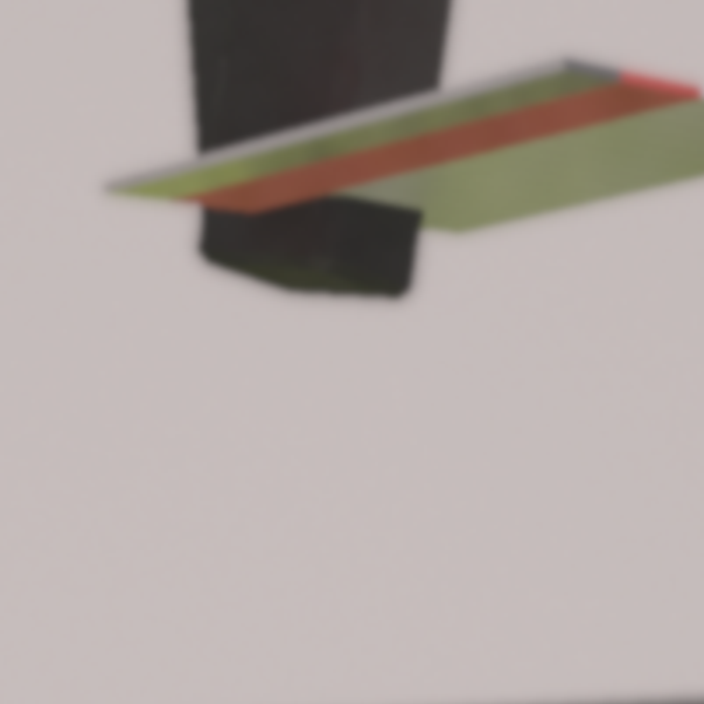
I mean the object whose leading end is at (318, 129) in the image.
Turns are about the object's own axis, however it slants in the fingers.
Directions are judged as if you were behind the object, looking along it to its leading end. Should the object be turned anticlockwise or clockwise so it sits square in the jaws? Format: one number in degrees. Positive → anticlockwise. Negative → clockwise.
13
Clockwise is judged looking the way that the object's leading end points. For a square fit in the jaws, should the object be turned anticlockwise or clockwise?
Anticlockwise
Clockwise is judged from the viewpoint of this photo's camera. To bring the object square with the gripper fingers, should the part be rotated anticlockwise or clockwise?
Clockwise
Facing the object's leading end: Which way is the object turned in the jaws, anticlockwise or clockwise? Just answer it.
Anticlockwise
